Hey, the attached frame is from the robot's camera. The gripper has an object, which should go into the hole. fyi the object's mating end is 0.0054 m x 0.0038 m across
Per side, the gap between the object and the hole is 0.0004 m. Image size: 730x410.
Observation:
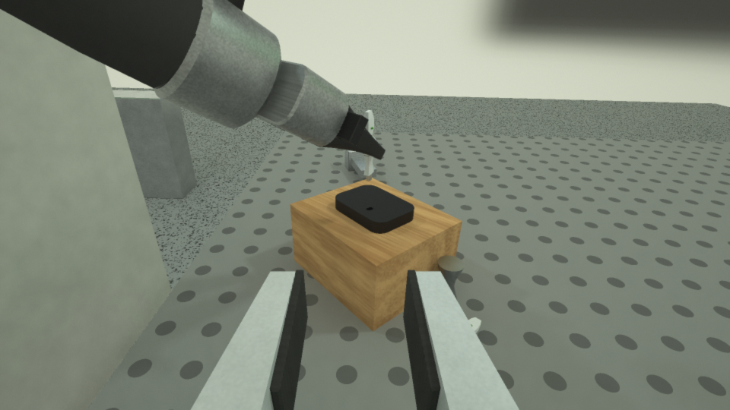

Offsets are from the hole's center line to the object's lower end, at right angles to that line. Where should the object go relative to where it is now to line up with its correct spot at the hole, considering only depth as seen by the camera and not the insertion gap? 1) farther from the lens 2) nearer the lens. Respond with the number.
1
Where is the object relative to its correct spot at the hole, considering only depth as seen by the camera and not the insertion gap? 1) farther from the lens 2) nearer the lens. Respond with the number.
2
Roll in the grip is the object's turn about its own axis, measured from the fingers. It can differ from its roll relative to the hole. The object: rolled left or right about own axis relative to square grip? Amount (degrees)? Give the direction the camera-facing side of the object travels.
Can't tell exactly from this view: probably between 2° left and 64° right. I'd look again from closer, or from another side.
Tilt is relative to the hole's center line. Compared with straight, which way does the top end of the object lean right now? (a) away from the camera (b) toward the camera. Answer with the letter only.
b
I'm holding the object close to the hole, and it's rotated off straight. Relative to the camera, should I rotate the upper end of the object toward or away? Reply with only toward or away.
away
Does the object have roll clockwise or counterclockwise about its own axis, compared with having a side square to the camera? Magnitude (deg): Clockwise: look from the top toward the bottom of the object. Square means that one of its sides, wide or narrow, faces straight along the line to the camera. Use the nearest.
Hard to tell from this view: probably between 48° clockwise and 18° counterclockwise. A closer look or another angle would help.
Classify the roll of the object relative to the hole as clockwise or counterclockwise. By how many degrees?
Unclear from this view: probably between 13° clockwise and 53° counterclockwise. I'd look again from closer, or from another side.
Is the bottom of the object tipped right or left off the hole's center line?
Right
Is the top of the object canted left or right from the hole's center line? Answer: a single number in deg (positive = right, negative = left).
-2
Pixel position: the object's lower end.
[369, 179]
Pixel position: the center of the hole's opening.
[369, 208]
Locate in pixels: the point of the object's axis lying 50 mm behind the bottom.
[368, 115]
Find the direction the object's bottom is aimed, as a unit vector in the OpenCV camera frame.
[0.02, 0.85, 0.53]
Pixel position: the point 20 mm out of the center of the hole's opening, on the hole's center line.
[370, 186]
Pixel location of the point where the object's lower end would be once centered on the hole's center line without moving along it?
[370, 177]
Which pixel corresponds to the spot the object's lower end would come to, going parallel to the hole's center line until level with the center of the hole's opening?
[367, 210]
